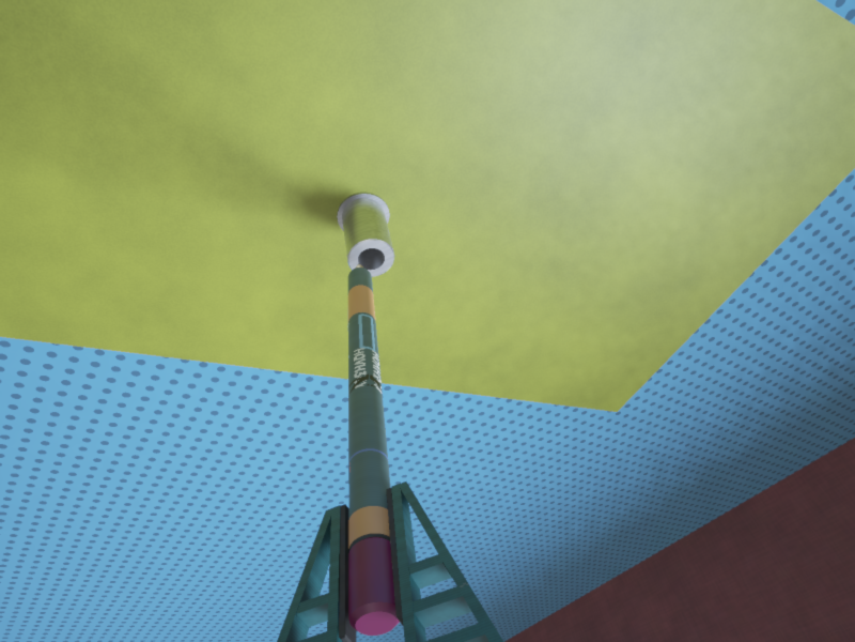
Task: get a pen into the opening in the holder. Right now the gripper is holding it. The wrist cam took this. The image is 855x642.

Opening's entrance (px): (371, 259)
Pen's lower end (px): (359, 264)
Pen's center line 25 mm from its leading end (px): (360, 293)
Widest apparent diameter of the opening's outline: 27 px
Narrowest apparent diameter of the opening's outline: 22 px
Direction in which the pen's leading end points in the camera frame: [-0.13, -0.51, 0.85]
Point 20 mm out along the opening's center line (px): (377, 291)
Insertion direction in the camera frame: [-0.19, -0.69, 0.70]
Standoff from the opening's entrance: 2.2 mm
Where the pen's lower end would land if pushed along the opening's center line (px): (358, 261)

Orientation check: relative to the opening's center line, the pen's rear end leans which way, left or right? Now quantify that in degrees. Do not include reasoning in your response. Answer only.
2 deg left

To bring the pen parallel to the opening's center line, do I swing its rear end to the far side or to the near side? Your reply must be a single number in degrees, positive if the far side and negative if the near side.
14

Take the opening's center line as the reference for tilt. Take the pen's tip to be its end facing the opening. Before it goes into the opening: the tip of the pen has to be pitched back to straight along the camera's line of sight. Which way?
Toward the lens
